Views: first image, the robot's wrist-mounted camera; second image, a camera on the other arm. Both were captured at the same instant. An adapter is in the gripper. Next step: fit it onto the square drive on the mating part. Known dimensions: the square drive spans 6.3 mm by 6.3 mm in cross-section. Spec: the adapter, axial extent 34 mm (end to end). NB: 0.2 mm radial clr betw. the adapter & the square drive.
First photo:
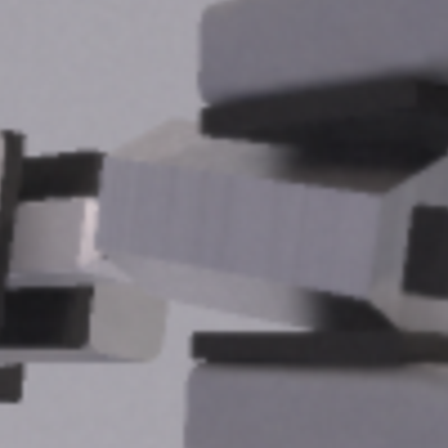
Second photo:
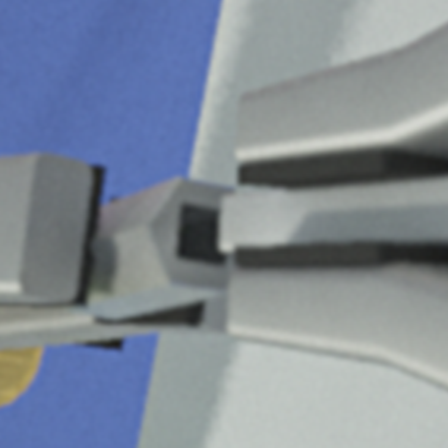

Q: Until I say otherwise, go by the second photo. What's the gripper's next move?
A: Swing the adapter's back end 6.3 degrees toward the top of the picture and 6.7 degrees nearer to the camera, pivoting on its leading end. Roll it 6.2 degrees clockwise, as seen from its back end. Shift the adapter 0.9 mm toward the top of the picture and 2.9 mm further from the camera. Then guide it straight on.
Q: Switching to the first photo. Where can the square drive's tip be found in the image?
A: (122, 239)
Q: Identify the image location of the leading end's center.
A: (158, 207)
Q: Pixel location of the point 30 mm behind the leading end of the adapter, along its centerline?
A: (403, 247)
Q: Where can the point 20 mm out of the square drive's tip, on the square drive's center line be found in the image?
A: (261, 230)
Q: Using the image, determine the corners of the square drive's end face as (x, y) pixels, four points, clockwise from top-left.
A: (100, 202), (152, 214), (144, 275), (92, 265)
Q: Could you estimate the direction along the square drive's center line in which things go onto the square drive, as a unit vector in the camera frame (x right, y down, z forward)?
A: [-0.57, -0.06, 0.82]
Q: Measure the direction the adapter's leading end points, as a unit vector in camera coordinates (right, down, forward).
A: [-0.62, -0.20, 0.76]
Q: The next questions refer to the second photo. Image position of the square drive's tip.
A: (238, 225)
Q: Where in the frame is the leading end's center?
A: (203, 234)
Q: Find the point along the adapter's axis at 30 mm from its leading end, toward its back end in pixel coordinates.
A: (104, 265)
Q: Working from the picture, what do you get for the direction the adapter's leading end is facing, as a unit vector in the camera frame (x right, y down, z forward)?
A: [0.43, -0.05, -0.90]
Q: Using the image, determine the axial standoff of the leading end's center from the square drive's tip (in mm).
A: 2.9 mm
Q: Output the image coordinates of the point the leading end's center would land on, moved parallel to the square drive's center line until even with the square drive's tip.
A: (217, 234)
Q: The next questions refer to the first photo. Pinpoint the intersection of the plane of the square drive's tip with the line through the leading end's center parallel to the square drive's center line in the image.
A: (139, 209)
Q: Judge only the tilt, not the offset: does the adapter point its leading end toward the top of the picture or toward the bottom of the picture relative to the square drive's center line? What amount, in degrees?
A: up, 8.5 degrees
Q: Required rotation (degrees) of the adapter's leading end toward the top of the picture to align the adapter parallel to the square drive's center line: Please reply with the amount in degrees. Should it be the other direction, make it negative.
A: -8.5
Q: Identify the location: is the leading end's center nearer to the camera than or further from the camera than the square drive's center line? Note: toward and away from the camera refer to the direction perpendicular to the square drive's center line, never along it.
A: further
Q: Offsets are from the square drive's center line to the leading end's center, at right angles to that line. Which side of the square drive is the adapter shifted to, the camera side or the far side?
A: The far side, 1.9 mm.
